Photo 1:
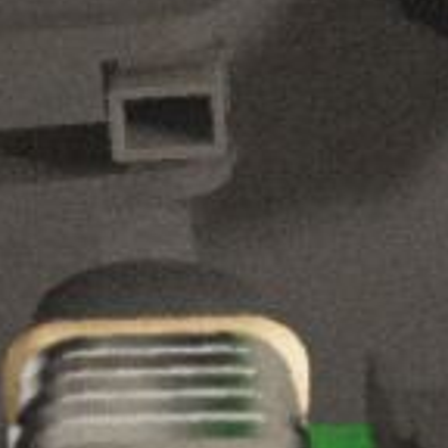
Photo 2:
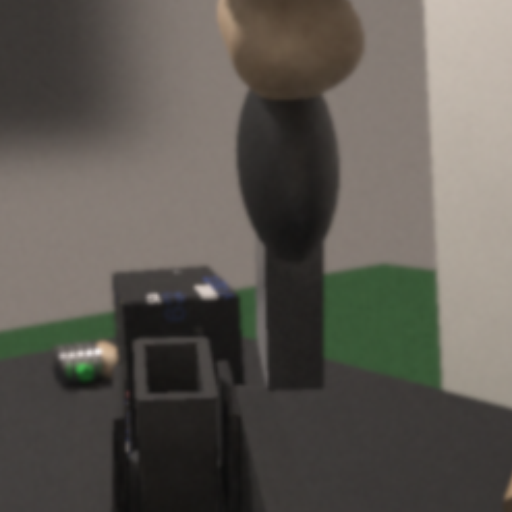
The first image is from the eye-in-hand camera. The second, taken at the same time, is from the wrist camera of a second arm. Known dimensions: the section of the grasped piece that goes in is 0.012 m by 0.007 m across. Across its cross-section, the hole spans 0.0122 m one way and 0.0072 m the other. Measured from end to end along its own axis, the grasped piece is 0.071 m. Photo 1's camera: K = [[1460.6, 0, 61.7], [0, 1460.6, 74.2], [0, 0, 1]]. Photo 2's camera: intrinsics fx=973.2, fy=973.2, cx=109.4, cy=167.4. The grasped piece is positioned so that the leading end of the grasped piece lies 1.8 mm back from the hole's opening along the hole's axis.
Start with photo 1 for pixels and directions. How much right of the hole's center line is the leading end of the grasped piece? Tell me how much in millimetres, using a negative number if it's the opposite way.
-3.5
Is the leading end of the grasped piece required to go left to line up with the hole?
No
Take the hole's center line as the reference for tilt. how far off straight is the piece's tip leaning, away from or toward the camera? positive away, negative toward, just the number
+2°
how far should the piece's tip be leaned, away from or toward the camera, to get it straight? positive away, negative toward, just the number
-2°
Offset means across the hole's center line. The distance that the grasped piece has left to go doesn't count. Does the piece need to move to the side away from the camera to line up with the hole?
No
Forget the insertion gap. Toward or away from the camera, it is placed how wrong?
Too far away from the camera
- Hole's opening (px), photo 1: (167, 122)
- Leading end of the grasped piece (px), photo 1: (144, 231)
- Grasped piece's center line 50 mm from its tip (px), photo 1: (157, 410)
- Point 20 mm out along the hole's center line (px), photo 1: (170, 177)
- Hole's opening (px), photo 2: (173, 366)
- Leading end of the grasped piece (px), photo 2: (289, 367)
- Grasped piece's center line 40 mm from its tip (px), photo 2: (284, 62)
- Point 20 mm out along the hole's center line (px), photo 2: (170, 229)
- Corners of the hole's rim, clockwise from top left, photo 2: (145, 344), (196, 343), (204, 390), (148, 392)
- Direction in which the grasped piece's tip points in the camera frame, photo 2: [0.07, 0.95, 0.31]
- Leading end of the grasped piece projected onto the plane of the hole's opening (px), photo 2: (289, 379)
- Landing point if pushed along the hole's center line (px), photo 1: (144, 225)
